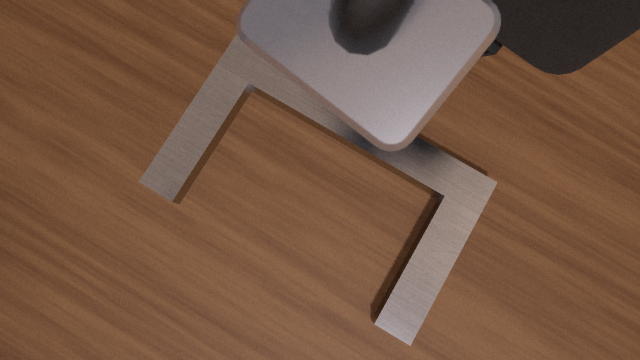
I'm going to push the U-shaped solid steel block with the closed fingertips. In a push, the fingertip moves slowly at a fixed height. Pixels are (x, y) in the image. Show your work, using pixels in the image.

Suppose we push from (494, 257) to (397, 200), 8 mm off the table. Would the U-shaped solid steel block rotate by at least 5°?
Center of mass: (332, 161)
Looking along the push, its line passes 1 mm left of the center of mass.
That leaves almost no lever to turn it.
Answer: No.
